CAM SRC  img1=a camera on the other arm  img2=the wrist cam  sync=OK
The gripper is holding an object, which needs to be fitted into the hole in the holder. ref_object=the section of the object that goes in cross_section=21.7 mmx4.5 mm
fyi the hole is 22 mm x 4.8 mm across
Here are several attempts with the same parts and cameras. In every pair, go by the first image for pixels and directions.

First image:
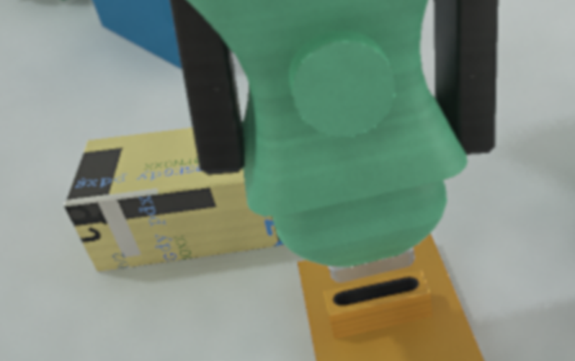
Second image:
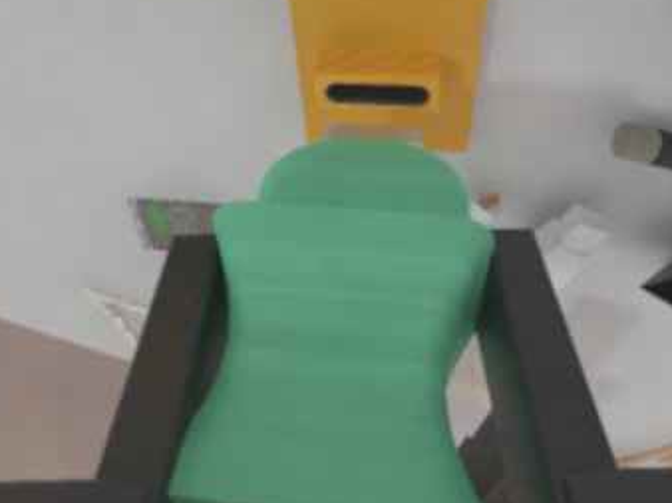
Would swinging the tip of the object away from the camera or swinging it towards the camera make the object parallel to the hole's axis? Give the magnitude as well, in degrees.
0°
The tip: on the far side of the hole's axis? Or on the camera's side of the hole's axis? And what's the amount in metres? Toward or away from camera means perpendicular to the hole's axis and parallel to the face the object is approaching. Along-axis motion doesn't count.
camera's side, 0.0022 m
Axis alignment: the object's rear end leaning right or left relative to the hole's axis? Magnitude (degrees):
left, 2°
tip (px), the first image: x=373, y=269
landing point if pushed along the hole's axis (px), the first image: x=378, y=296
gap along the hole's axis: 0.0096 m

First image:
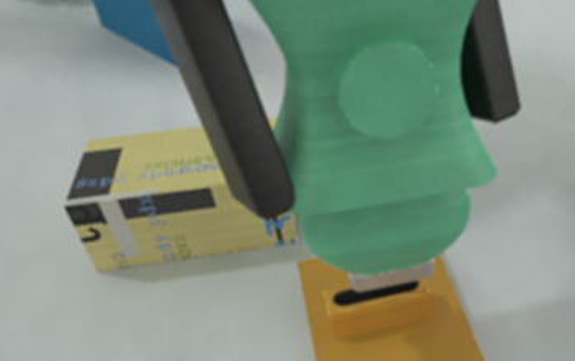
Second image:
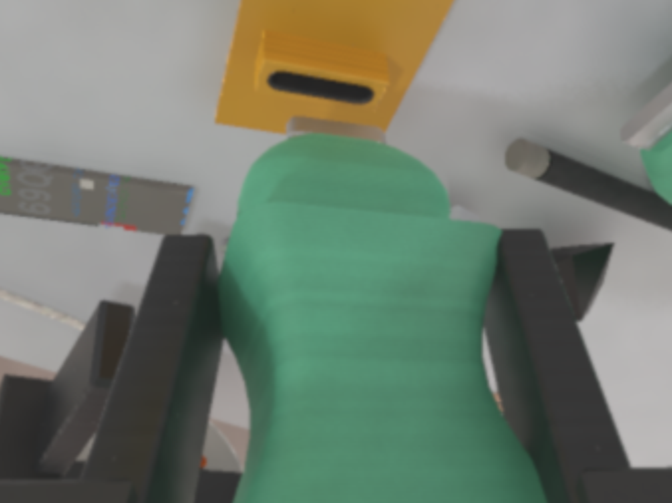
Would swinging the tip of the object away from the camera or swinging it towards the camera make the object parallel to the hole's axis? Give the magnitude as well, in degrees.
away, 3°
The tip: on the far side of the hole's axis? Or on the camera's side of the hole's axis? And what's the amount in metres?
camera's side, 0.0039 m
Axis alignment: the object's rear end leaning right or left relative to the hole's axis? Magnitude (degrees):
right, 1°
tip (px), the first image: x=392, y=279
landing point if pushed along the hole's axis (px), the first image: x=395, y=298
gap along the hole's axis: 0.0066 m

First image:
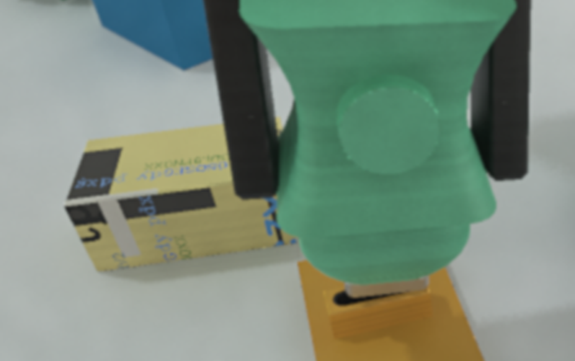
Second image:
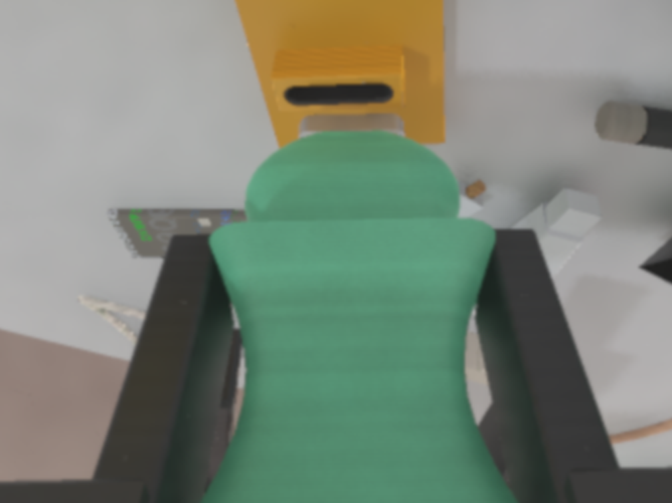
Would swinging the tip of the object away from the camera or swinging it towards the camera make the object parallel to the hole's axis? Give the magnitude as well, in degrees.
towards, 3°
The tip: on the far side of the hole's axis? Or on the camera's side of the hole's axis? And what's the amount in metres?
camera's side, 0.0037 m
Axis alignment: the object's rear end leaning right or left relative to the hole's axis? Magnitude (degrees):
right, 4°
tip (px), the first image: x=387, y=288
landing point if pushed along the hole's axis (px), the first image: x=389, y=298
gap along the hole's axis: 0.0039 m
